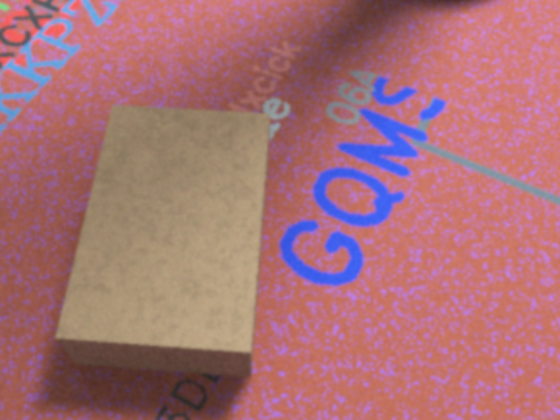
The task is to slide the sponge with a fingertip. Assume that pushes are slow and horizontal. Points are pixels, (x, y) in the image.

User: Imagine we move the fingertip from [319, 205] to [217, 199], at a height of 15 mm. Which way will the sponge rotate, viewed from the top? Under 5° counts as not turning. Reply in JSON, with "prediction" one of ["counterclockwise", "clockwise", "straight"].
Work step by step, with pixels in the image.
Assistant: In the image, it goes mostly left.
The center of mass is at [177, 232].
The push's line passes above the center of mass.
Pushing left, above the center of mass, turns it counterclockwise.
Answer: {"prediction": "counterclockwise"}
